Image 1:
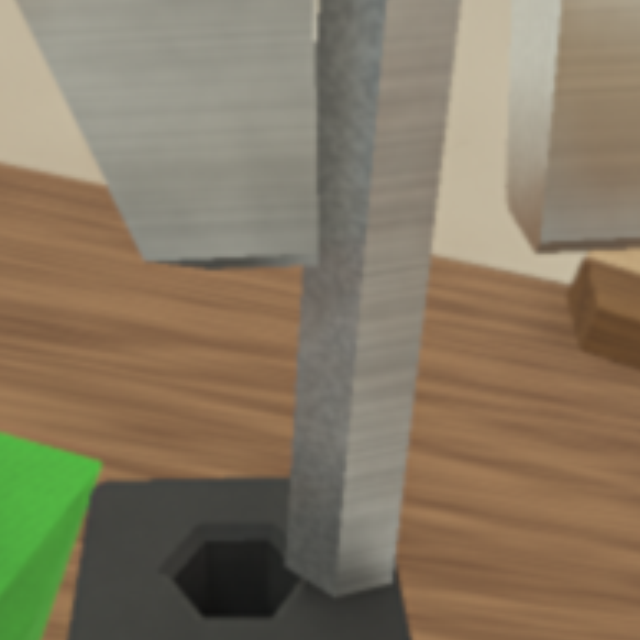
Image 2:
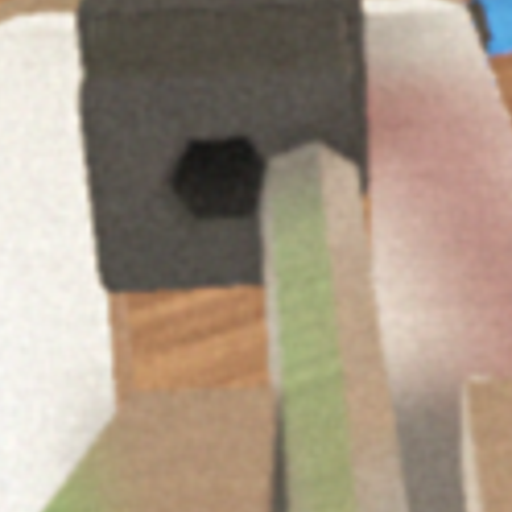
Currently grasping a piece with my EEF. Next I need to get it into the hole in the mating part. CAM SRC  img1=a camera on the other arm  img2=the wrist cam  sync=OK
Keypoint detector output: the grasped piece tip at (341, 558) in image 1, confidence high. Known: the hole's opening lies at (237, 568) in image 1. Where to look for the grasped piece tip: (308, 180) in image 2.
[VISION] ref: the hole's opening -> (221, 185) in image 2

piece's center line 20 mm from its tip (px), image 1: (367, 267)
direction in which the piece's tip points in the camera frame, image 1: [-0.02, 0.87, 0.49]
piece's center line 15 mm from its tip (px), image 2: (323, 329)
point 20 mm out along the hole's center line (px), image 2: (207, 382)
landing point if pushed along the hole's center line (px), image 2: (308, 177)
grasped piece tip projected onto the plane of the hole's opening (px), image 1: (340, 563)

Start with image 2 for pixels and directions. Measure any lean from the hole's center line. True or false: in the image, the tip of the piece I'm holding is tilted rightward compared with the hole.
False

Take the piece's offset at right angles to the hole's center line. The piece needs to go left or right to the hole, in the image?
Left

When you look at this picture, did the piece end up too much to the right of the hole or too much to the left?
right

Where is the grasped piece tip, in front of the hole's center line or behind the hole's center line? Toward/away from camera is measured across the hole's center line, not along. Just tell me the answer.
in front

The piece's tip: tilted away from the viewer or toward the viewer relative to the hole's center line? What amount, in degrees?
2.6° toward

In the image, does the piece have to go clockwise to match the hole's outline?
Yes.
